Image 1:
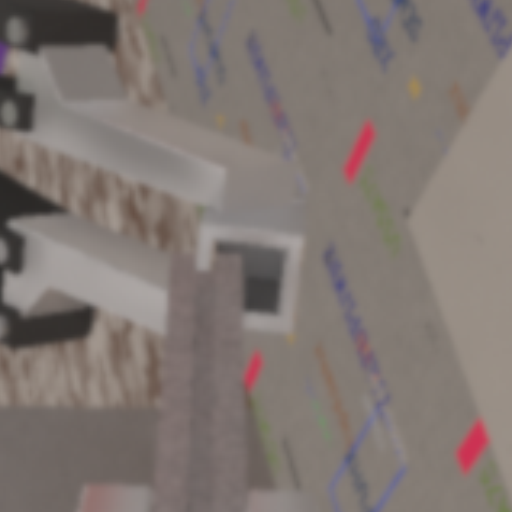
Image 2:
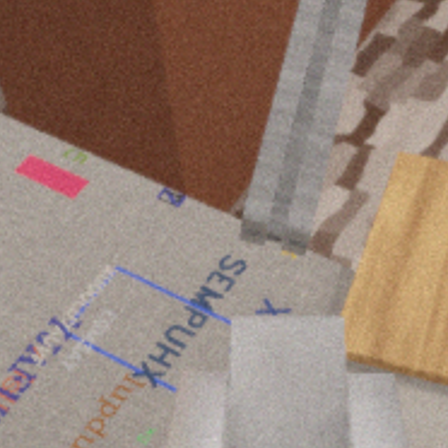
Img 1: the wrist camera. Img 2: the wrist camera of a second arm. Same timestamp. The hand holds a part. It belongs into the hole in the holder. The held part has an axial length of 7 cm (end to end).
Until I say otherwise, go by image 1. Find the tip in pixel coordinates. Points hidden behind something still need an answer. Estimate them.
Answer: [205, 284]
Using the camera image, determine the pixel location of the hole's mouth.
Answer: [247, 280]
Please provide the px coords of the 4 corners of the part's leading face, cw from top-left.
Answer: [171, 252], [241, 254], [239, 315], [170, 313]
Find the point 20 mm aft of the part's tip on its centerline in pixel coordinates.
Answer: [203, 358]
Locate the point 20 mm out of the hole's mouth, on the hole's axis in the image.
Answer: [241, 320]
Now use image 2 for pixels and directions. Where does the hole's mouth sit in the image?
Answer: [287, 325]
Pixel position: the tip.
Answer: [274, 237]
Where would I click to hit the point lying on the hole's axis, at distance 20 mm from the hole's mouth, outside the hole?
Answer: [289, 195]
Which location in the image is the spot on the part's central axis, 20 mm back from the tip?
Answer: [304, 116]
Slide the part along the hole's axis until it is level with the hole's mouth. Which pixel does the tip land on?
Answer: [273, 317]
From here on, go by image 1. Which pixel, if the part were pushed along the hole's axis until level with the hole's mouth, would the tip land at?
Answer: [210, 262]
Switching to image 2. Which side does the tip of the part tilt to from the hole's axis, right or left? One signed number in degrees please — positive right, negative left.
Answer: -12.7
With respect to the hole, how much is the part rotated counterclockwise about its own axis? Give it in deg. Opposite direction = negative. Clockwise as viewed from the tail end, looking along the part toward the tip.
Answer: +3.8
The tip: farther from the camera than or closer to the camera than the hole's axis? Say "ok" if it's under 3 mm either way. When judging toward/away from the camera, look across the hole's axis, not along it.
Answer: closer
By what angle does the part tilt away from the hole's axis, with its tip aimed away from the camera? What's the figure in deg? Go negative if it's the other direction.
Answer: -4.3
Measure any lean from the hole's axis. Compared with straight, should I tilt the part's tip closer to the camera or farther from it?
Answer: Farther from the camera.
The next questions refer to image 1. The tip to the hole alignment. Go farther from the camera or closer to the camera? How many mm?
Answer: 2 mm farther
